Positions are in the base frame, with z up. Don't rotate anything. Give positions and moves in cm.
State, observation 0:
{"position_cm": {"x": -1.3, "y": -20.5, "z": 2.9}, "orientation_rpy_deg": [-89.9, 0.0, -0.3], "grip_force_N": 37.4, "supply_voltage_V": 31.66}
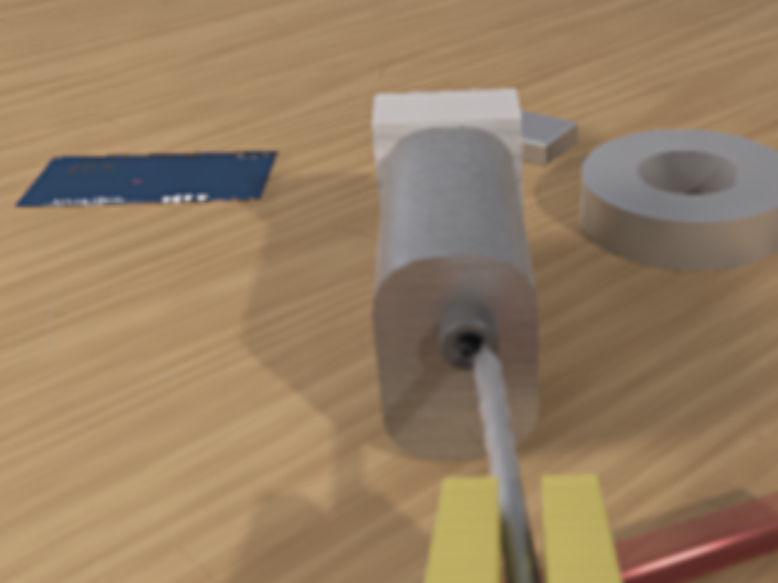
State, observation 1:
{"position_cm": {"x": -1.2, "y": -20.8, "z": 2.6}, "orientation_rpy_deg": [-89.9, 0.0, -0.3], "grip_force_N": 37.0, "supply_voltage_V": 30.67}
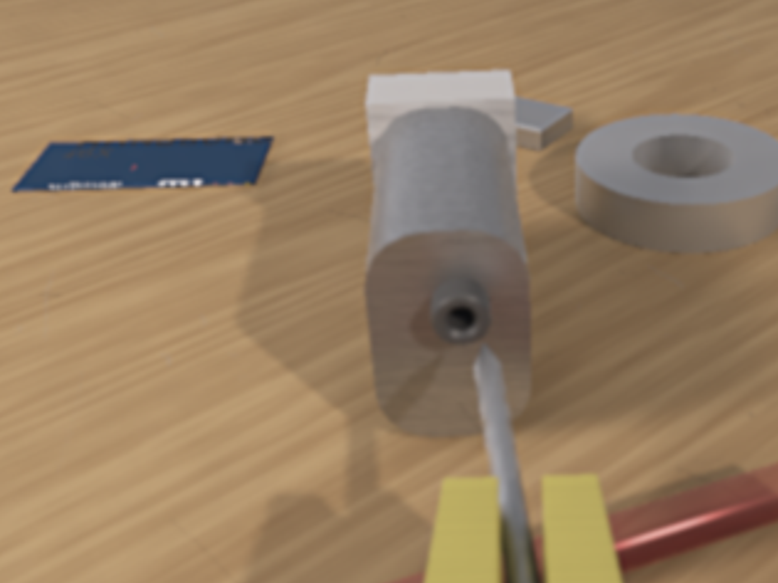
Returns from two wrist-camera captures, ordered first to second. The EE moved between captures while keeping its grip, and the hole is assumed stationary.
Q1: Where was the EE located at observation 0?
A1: {"x": -1.3, "y": -20.5, "z": 2.9}
